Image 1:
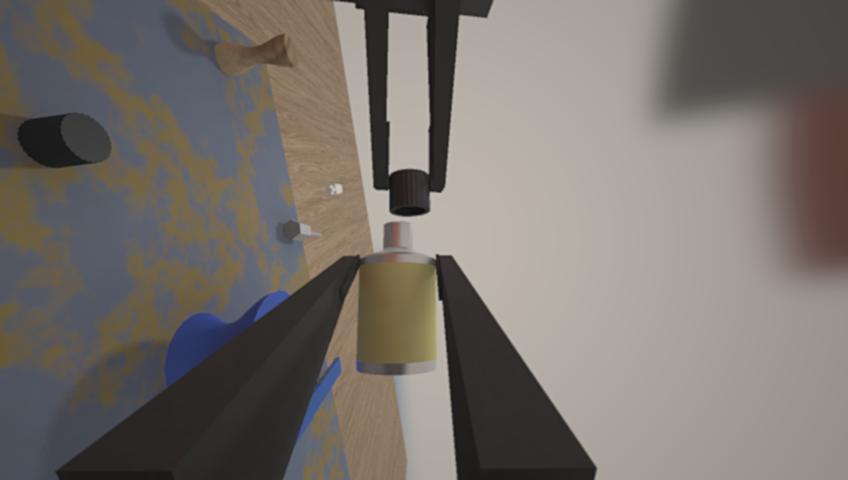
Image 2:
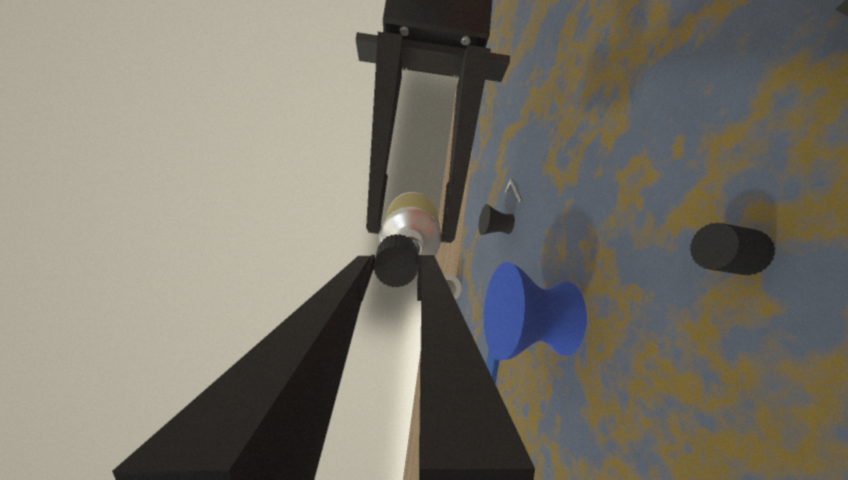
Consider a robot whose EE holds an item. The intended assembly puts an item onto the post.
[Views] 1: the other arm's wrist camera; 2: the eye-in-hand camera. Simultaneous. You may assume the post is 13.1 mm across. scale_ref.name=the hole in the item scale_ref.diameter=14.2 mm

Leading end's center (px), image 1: (410, 211)
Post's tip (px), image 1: (398, 225)
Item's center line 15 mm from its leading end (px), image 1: (408, 179)
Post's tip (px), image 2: (408, 249)
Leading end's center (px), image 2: (397, 253)
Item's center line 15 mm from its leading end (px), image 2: (396, 266)
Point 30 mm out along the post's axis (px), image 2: (405, 276)
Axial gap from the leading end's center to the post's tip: 6.4 mm
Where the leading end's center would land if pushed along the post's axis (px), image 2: (398, 248)
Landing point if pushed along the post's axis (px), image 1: (409, 225)
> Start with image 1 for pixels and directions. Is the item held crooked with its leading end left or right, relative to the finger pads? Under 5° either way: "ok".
ok
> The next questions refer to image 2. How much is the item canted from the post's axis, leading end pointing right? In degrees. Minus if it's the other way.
-2.0
